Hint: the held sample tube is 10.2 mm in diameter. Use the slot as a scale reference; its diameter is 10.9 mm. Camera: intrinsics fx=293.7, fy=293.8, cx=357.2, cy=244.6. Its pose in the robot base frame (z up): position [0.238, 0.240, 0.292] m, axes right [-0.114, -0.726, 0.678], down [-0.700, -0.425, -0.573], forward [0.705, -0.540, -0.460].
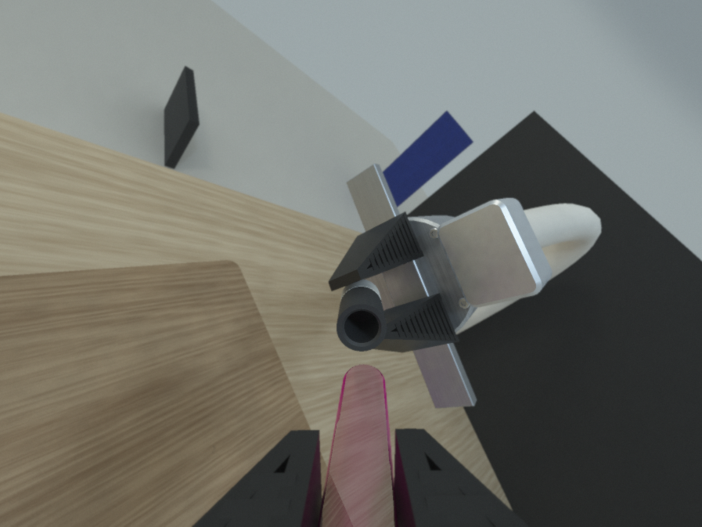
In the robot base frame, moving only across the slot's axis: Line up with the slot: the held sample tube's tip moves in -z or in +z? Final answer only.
+z
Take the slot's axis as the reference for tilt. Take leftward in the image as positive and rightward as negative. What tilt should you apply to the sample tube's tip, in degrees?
2°
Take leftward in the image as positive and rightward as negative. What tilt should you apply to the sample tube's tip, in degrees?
2°
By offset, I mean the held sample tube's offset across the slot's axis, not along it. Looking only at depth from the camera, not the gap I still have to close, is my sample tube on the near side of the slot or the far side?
It's on the far side.
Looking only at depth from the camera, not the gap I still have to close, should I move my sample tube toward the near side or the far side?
Toward the near side.
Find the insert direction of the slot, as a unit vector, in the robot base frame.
[0.81, -0.46, -0.36]
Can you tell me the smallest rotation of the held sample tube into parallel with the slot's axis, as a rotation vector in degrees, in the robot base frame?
[1, -2, 4]
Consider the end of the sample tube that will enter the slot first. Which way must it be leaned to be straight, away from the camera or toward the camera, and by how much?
Toward the camera, 4°
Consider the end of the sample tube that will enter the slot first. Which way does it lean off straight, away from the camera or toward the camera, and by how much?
Away from the camera, 4°
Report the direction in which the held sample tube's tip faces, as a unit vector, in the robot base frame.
[0.76, -0.53, -0.37]
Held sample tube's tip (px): (364, 382)
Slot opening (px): (361, 328)
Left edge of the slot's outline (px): (344, 328)
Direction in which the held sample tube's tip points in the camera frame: [0.04, -0.10, 0.99]
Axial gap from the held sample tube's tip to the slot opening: 23 mm
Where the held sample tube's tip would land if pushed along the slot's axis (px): (362, 337)
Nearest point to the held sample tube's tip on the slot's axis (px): (362, 370)
